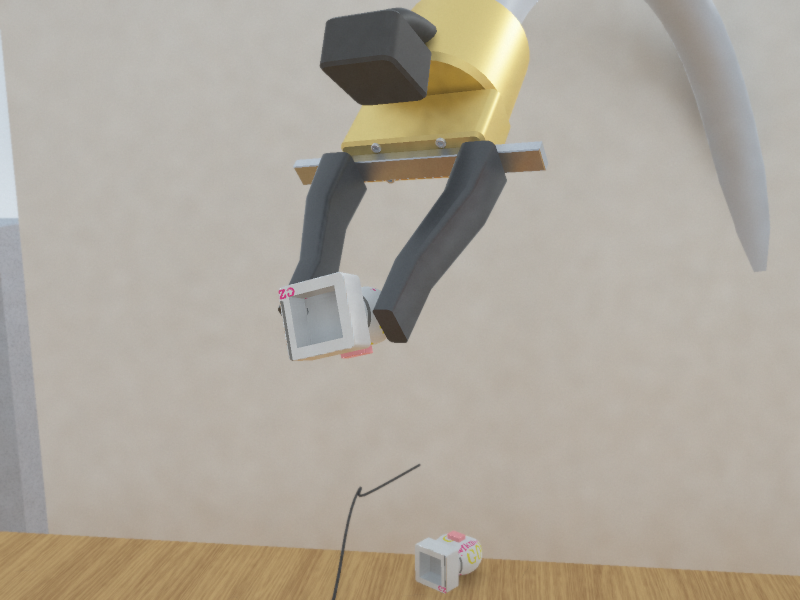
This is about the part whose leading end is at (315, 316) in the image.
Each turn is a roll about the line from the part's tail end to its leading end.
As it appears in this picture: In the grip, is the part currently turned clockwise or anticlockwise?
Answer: anticlockwise
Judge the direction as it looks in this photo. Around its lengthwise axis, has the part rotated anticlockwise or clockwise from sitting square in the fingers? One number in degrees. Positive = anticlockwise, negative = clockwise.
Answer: 13
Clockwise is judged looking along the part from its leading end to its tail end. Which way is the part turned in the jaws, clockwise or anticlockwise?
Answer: anticlockwise
